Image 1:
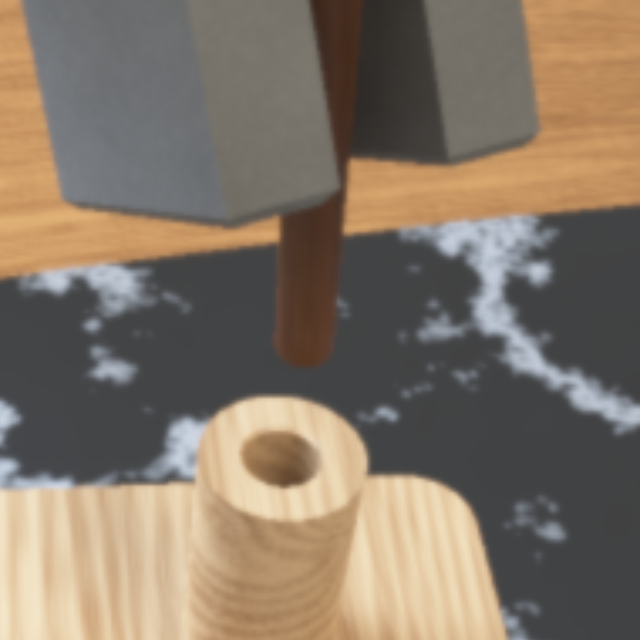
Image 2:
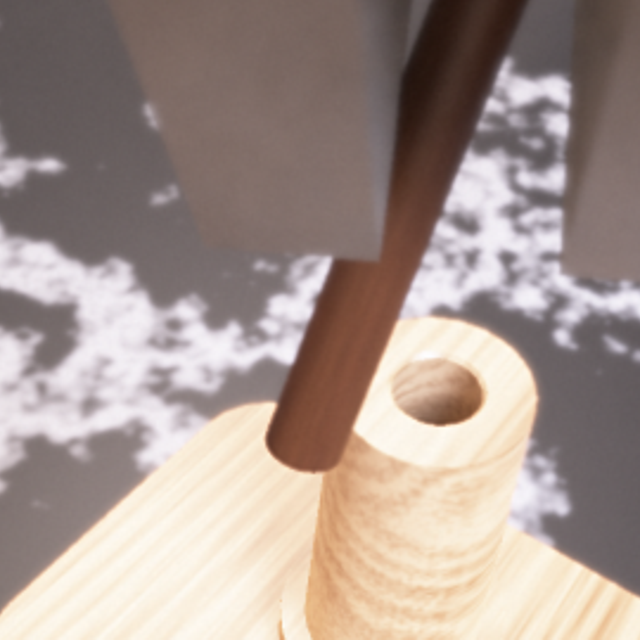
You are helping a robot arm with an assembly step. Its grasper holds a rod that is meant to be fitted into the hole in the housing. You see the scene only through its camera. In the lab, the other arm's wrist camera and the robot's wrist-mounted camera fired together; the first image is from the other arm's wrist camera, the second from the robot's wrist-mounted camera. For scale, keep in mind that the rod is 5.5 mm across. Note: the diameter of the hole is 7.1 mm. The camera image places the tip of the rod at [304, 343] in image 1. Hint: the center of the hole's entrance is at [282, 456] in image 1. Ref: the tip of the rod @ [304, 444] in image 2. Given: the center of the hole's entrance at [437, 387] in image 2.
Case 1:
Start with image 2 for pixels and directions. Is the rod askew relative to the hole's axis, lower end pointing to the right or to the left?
Left
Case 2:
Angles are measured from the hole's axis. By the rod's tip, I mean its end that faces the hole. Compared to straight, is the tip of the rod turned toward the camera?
Yes
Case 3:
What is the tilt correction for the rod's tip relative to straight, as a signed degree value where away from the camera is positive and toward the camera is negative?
+10°
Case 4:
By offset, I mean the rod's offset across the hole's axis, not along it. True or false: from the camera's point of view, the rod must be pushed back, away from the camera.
True
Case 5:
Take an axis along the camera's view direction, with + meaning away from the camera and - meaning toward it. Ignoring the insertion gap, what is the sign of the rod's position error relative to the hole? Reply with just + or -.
-
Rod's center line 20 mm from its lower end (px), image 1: [312, 212]
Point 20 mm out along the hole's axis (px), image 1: [304, 286]
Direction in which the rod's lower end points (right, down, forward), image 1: [0.12, 0.44, 0.89]
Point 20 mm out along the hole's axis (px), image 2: [478, 181]
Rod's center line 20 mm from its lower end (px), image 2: [399, 204]
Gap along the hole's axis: 2.4 mm
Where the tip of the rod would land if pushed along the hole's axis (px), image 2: [301, 468]
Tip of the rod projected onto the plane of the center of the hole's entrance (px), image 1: [301, 361]
